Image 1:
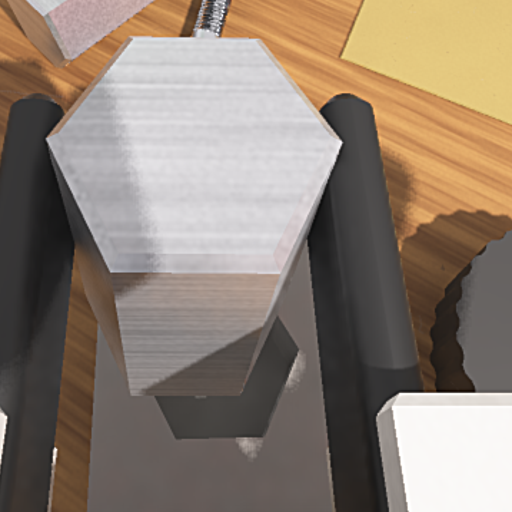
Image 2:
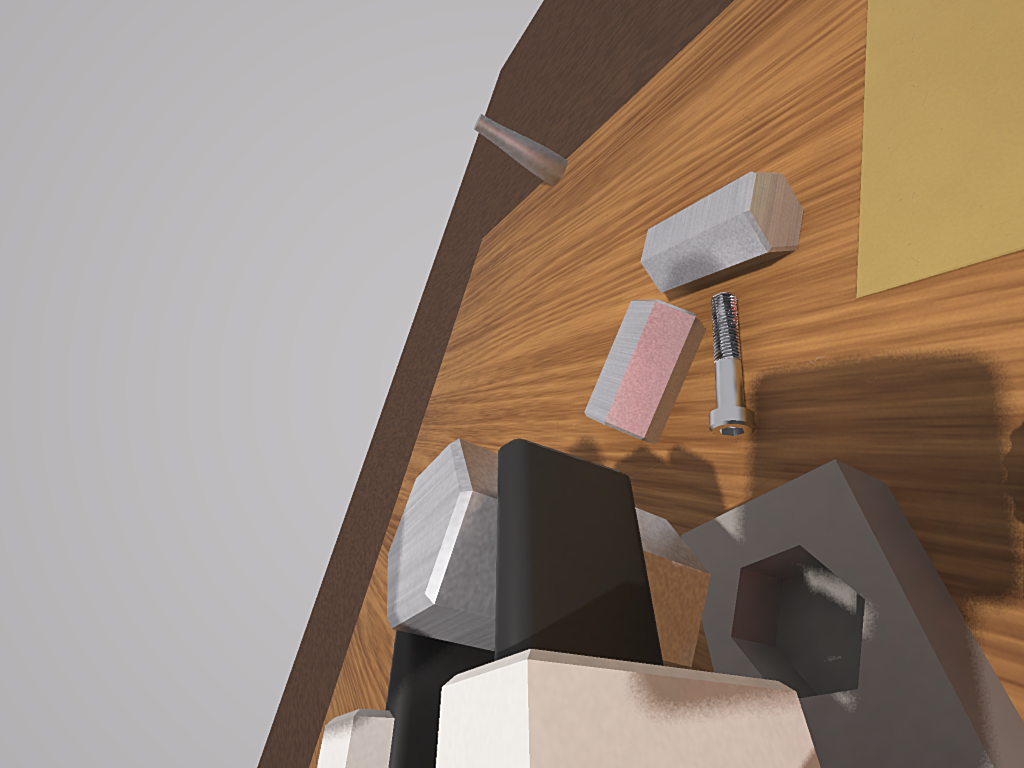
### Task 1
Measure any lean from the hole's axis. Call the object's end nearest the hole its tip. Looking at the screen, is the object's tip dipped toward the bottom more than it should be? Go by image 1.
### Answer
Yes
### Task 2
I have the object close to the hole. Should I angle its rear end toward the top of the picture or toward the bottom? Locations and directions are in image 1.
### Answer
Bottom
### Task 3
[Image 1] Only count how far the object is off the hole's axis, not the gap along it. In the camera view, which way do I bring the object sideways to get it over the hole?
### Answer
To the right
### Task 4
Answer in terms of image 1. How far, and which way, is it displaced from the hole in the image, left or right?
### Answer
5.7 mm left
